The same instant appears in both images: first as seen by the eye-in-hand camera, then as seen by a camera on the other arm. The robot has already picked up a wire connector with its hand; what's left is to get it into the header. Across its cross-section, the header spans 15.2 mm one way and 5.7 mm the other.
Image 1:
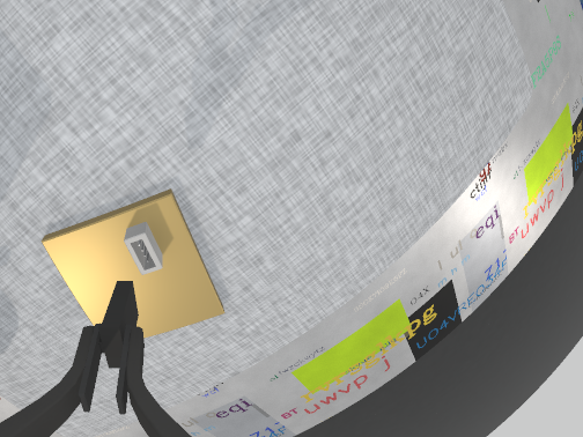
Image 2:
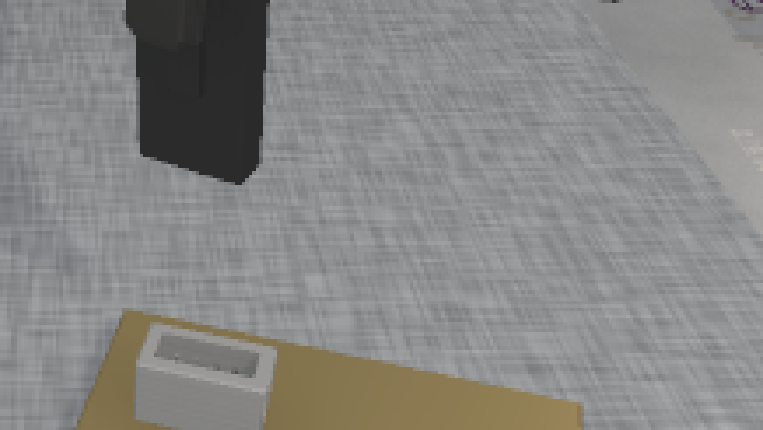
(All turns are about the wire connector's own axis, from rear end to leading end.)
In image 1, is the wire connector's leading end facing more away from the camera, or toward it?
away
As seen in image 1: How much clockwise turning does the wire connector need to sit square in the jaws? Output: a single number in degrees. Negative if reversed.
4
